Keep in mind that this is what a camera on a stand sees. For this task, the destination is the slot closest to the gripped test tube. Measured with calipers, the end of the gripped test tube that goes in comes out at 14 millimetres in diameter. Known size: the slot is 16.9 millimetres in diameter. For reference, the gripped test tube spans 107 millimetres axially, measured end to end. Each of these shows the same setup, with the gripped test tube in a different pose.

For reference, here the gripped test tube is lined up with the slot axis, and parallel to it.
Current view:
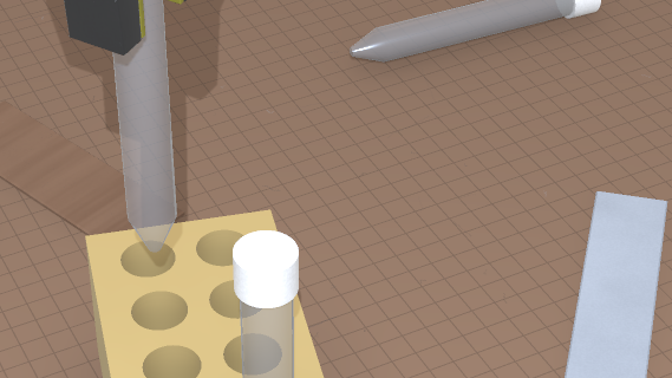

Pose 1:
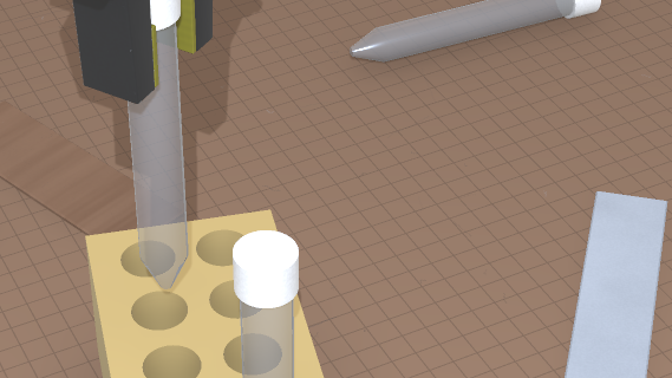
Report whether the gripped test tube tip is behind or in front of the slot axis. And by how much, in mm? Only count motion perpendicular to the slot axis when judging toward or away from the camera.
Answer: 1.9 mm in front
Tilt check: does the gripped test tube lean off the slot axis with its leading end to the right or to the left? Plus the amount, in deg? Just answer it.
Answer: 0°
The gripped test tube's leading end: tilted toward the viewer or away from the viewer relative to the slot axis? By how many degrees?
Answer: 1° away
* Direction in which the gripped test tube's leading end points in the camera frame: [0.04, 0.76, 0.65]

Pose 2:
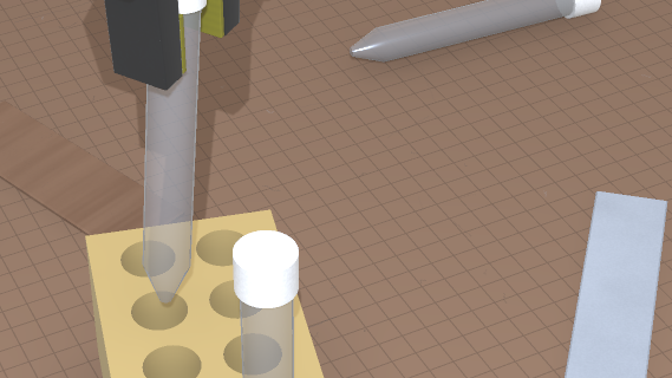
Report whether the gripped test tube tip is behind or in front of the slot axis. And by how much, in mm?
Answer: 1.4 mm in front
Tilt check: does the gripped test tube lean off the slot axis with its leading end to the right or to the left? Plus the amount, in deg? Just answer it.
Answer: 5° left
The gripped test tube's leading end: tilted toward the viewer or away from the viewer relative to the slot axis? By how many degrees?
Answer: 9° toward
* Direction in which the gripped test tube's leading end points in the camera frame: [-0.03, 0.86, 0.51]
